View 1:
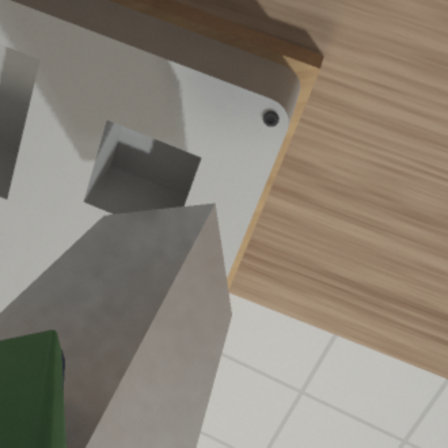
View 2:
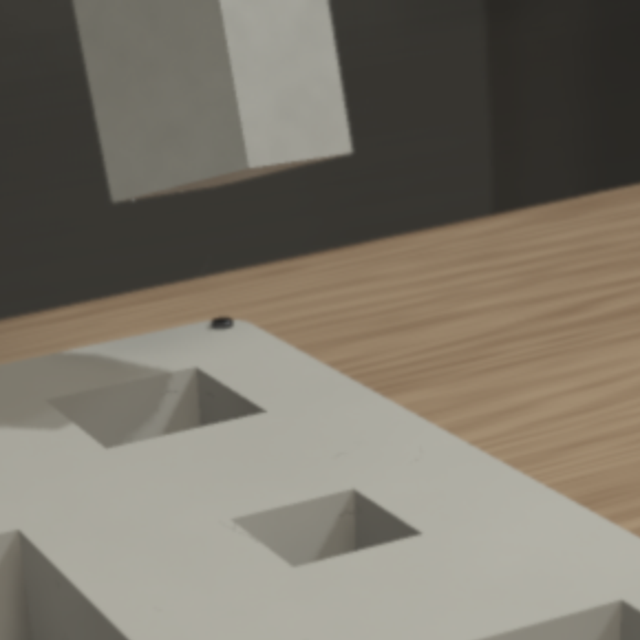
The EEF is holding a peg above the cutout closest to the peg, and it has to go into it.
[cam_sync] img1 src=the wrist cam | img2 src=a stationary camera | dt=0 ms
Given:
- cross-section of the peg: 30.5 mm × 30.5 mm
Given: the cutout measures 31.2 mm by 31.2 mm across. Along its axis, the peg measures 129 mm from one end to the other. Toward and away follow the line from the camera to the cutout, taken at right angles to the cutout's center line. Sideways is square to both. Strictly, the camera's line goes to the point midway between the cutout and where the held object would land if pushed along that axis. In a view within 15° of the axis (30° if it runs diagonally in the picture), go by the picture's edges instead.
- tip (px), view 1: (167, 264)
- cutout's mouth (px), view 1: (140, 180)
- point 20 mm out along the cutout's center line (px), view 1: (120, 211)
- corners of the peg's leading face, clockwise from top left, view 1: (103, 215), (215, 202), (232, 315), (121, 324)
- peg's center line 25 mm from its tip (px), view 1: (149, 295)
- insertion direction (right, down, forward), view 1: [0.29, -0.38, 0.88]
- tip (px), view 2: (232, 177)
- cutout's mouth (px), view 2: (153, 405)
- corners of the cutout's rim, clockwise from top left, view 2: (44, 399), (196, 366), (267, 411), (106, 449)
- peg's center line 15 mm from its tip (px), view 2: (216, 88)
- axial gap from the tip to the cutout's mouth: 37.3 mm
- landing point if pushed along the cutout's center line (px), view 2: (244, 382)
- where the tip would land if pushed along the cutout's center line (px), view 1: (198, 200)

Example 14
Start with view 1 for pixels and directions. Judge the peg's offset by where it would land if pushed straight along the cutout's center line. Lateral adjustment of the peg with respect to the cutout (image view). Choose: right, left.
Left

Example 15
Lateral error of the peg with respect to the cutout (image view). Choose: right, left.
Right

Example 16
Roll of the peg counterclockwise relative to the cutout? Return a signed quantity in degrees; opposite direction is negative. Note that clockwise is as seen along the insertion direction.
+29.1

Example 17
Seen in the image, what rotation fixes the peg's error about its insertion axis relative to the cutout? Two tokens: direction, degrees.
clockwise 29.1

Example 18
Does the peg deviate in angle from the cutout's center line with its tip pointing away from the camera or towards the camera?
away

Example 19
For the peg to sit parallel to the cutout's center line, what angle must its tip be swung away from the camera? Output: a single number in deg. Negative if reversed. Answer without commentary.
-16.3
